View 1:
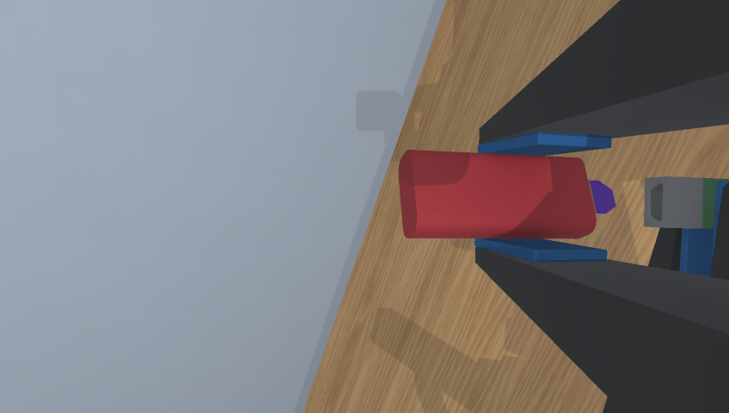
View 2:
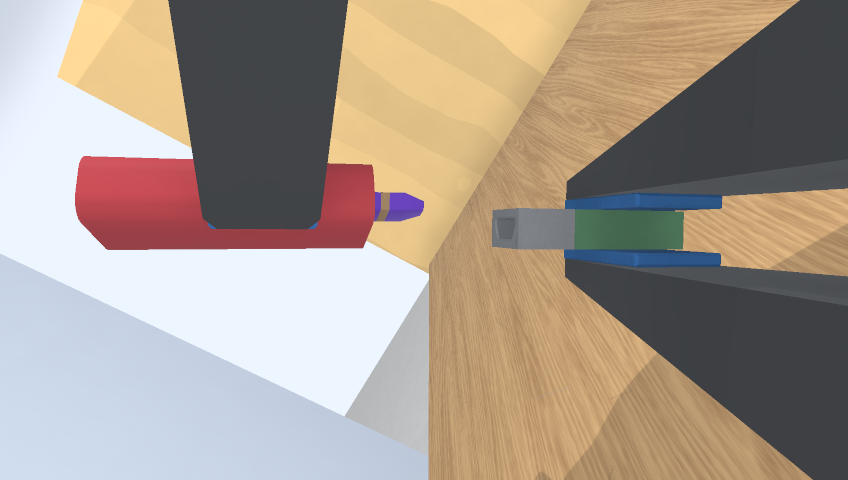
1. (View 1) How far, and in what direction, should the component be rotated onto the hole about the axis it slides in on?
20.1 degrees clockwise
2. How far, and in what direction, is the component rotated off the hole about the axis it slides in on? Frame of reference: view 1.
20.1 degrees counterclockwise
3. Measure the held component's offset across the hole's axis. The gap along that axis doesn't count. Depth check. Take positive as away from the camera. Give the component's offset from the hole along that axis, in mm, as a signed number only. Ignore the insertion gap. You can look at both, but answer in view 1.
-3.5
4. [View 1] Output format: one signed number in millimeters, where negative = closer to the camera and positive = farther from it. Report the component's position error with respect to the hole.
-3.5
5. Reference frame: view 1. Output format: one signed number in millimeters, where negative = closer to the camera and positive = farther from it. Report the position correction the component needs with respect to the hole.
3.5
